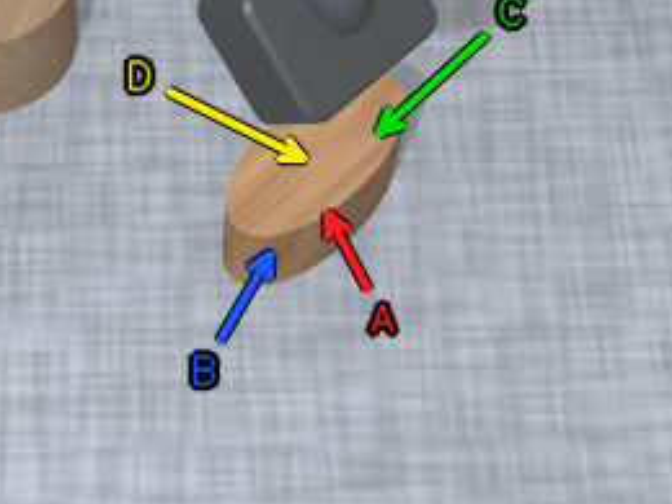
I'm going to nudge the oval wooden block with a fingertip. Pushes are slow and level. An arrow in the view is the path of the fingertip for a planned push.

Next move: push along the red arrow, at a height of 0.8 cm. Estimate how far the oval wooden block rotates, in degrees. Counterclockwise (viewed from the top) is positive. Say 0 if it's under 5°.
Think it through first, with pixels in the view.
The push goes from (366, 286) to (327, 214).
In the view, it goes mostly up.
The center of mass is at (313, 177). Projected to the push's height, it's at (312, 189).
The push's line passes through the center of mass.
Pushing up, through the center of mass, slides it with almost no turn.
Answer: 0
